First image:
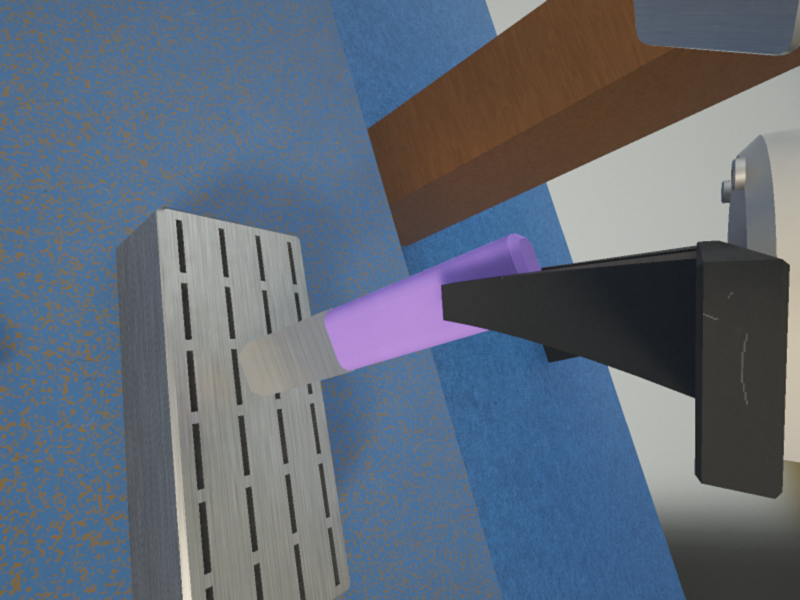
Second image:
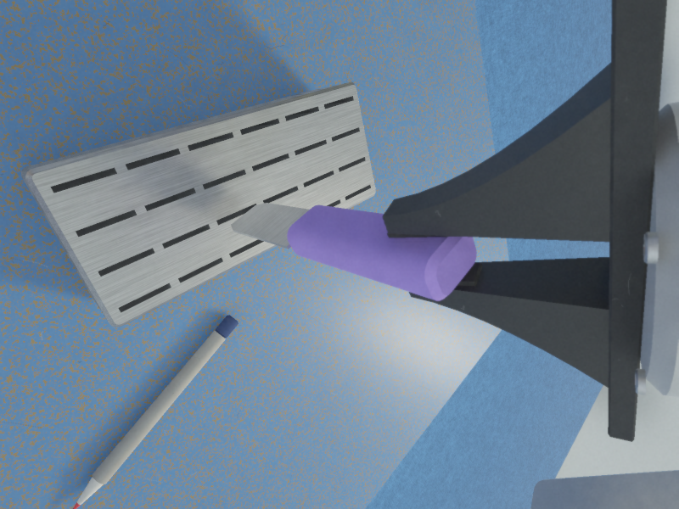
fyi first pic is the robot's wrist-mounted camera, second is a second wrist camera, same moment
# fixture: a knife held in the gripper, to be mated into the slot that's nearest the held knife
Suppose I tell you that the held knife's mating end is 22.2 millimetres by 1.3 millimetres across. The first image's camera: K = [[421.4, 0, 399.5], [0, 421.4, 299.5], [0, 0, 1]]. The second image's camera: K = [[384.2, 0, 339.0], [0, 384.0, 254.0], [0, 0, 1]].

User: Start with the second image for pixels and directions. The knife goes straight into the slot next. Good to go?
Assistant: Not yet. Twist the knife 14° clockwise, as seen from its back end. Then push it straight in.
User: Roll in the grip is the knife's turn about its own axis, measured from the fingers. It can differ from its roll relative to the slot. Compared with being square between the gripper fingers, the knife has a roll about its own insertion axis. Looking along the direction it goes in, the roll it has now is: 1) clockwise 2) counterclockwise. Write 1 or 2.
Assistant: 2
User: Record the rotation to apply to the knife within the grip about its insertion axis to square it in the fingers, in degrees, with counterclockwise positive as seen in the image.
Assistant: -4°
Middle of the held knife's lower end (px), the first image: (245, 373)
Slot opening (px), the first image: (236, 376)
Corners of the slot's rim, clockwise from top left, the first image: (231, 349), (236, 348), (242, 404), (236, 405)
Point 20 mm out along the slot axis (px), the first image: (264, 367)
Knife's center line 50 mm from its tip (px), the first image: (327, 344)
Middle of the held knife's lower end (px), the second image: (243, 215)
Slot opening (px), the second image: (237, 214)
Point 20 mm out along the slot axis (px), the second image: (256, 218)
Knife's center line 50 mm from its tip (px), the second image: (298, 227)
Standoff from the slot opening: 6.7 mm
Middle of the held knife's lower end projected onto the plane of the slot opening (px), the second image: (237, 213)
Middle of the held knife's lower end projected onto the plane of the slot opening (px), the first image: (236, 376)
